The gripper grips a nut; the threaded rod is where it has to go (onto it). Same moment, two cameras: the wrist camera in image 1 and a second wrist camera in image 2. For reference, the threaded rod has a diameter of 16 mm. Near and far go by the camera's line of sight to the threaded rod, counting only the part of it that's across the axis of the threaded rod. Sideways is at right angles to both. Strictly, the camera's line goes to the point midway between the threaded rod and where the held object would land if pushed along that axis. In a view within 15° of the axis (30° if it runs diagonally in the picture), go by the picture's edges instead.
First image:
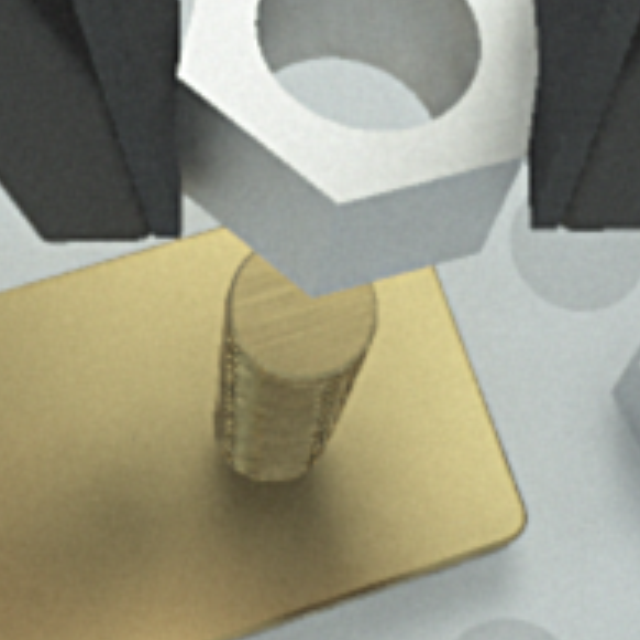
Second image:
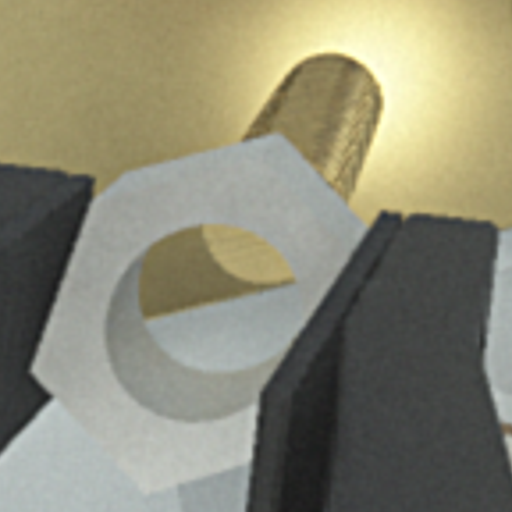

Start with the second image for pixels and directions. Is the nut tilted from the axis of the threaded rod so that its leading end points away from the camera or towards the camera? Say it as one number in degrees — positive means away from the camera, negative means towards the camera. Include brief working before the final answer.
Leading end at (229, 281)
10 mm back along its center line: (211, 310)
If it were straight, that would be at (204, 327)
The difference has a component of 17.3 px towards the camera
At about 11.15 px/mm, that's 17.3 / 11.15 = 1.6 mm
Its rear end leans asin(1.6 / 10) = 9° that way, so its leading end points away from the camera
Answer: 9
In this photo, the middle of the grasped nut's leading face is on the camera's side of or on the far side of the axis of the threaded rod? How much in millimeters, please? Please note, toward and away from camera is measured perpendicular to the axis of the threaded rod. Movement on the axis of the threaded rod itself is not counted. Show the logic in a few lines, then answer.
The second image: leading end at (229, 281), threaded rod at (269, 221)
The first image: leading end at (340, 144), threaded rod at (303, 305)
Let g be the gap along the axis, d the offset away from the second image's camera, and s the offset to the right in the second image
s ≈ -0.8 mm
In the second image it looks 6.4 mm out along the axis: 0.39 g + 0.92 d + 0.01 s = 6.4
In the first image it looks 13.3 mm out along the axis: 0.36 g - 0.93 d - 0.09 s = 13.3
Solving: g = 26.1 mm, d = -4.1 mm
Answer: camera's side, 4.1 mm
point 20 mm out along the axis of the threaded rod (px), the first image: (325, 223)
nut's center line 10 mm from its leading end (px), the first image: (361, 65)
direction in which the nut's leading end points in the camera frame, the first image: [-0.14, 0.30, 0.94]
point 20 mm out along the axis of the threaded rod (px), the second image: (231, 295)
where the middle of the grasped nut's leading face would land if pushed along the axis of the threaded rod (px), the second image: (279, 186)
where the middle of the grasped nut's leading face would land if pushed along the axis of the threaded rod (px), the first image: (309, 266)
